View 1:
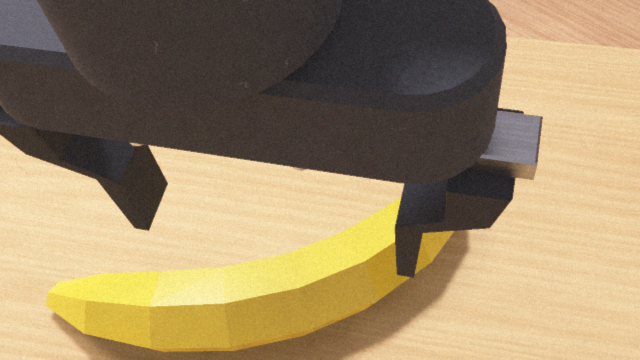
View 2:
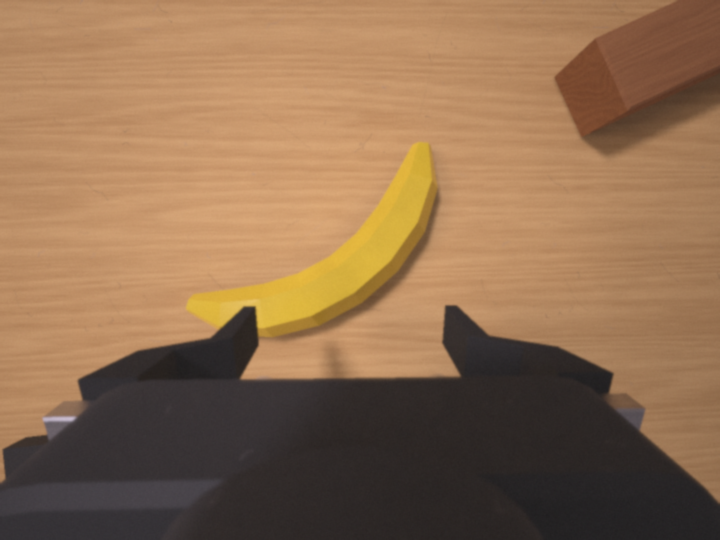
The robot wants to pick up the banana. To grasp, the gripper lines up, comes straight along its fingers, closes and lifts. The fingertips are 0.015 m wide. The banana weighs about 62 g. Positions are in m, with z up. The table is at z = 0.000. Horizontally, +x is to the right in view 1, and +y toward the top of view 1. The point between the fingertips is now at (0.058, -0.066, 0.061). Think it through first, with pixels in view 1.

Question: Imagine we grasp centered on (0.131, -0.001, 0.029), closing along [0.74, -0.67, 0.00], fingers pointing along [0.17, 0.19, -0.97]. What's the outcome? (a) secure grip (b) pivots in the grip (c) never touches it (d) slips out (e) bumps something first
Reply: Open fingertips: (420, 111) and (585, 190)
Their height above the table: 0.029 m
Way in: clear.
Between the pads: nothing. They close 0.019 m short of it.
Answer: c
